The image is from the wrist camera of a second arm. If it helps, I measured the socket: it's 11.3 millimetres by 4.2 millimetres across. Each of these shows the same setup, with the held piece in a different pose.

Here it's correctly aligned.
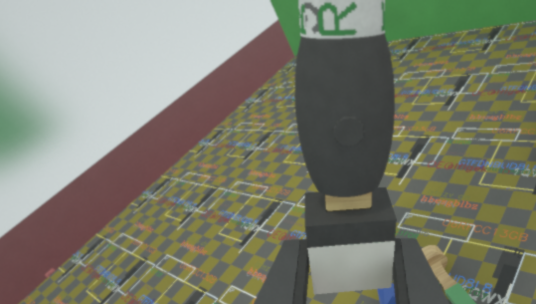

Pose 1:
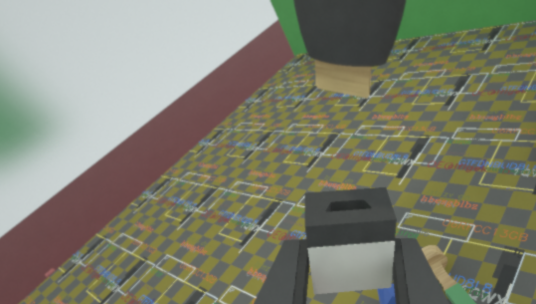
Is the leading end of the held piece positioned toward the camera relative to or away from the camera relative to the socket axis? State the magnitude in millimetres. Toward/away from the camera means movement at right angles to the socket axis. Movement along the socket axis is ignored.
toward, 2.1 mm

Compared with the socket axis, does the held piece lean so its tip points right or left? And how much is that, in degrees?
left, 3°

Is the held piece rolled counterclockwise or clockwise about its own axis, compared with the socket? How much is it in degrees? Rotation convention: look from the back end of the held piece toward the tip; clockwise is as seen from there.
clockwise, 32°

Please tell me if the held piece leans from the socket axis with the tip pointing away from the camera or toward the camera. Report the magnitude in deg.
away, 1°
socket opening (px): (348, 205)
